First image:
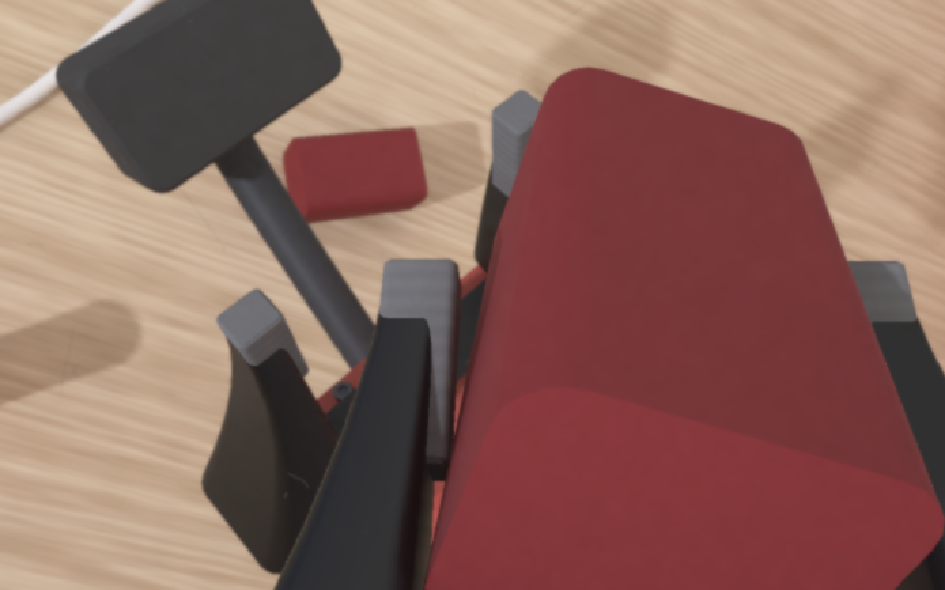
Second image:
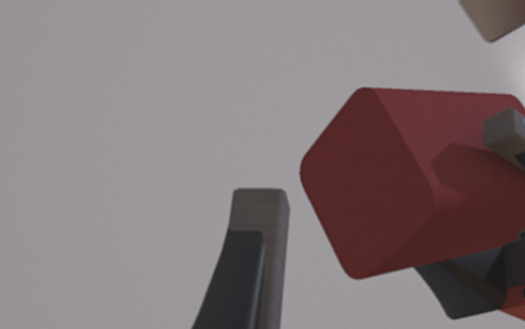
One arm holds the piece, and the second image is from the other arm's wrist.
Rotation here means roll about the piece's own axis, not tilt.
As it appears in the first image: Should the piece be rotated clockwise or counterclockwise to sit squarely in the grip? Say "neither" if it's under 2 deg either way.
Counterclockwise

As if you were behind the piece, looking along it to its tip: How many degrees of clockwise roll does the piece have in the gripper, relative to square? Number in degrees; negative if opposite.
17

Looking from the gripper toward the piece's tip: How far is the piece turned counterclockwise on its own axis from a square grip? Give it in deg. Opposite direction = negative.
-17

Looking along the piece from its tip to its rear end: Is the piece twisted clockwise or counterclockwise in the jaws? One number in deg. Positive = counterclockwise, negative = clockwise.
17
